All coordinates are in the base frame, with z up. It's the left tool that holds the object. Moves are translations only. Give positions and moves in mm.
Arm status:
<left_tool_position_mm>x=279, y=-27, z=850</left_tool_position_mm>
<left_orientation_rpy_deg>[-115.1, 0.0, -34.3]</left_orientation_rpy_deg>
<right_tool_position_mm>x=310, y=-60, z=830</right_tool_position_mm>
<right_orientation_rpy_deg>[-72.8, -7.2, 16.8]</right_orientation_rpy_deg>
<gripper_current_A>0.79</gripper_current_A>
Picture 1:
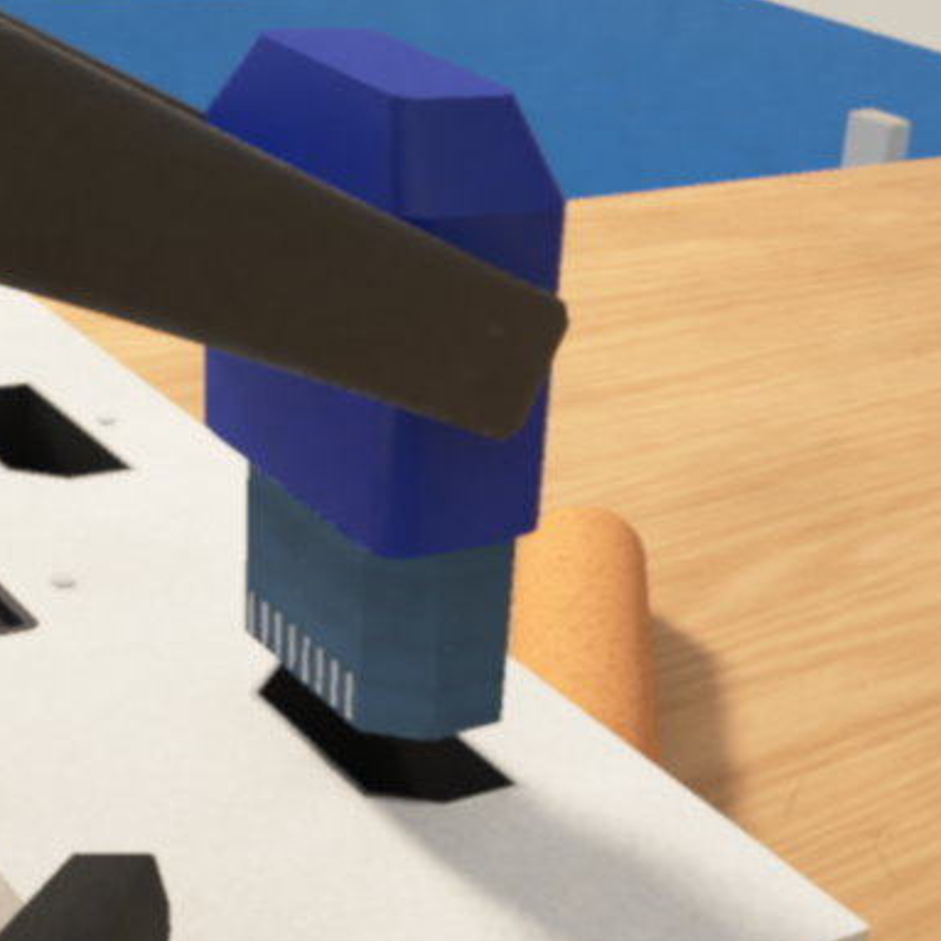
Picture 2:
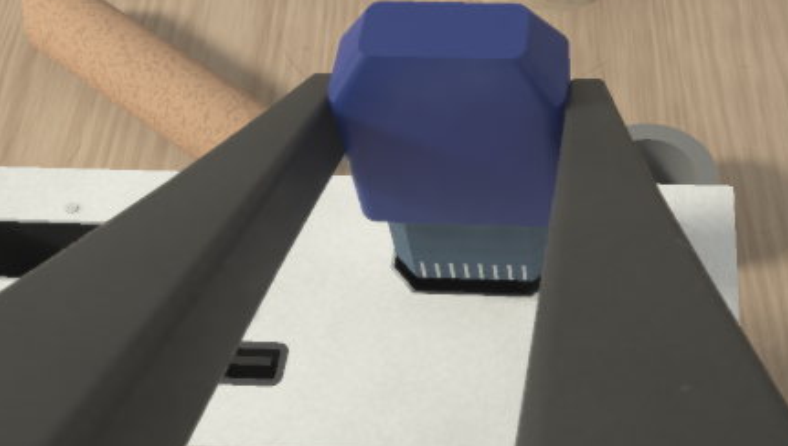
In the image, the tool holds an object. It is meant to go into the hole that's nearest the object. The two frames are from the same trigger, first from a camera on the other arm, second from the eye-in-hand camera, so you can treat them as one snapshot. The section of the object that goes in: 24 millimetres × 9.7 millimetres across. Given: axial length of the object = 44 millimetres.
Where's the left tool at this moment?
x=279, y=-27, z=850
